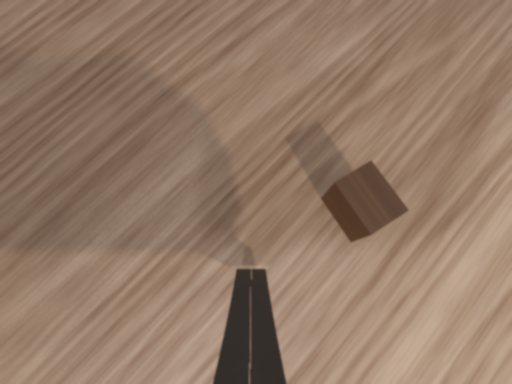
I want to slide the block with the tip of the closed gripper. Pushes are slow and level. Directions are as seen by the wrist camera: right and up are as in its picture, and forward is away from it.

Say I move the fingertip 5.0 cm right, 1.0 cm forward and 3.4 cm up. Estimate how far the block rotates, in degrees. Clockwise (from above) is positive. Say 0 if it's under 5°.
20
